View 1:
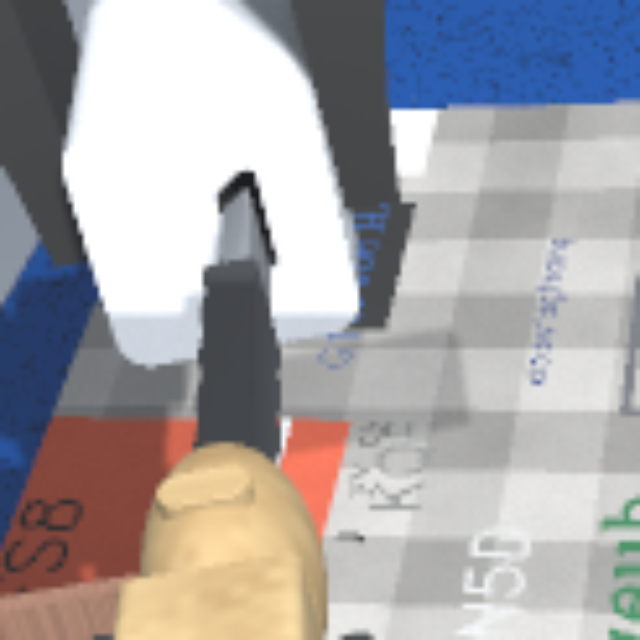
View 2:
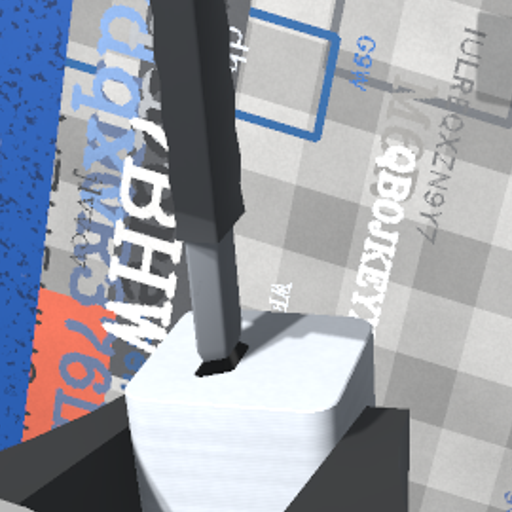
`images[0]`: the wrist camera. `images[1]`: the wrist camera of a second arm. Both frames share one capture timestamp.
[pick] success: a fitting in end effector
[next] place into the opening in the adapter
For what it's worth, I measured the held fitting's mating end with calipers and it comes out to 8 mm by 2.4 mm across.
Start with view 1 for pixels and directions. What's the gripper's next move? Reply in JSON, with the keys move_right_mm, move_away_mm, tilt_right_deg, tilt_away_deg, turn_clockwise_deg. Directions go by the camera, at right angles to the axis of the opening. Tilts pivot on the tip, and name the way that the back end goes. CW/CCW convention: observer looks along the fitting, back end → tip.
{"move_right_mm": 0.0, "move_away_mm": 0.0, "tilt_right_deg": 0, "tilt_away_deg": 0, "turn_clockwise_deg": 0}
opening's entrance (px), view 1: (245, 221)
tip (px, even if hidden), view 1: (245, 228)
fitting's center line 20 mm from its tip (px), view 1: (240, 378)
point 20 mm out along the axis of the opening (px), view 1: (241, 371)
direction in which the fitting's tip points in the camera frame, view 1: [0.03, -0.55, 0.84]
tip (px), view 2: (223, 347)
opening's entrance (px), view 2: (224, 357)
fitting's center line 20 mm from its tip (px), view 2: (202, 132)
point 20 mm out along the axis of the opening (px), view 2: (203, 143)
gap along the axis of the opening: 0.10 cm
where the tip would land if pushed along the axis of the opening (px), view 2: (224, 357)
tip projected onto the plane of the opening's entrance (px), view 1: (245, 221)
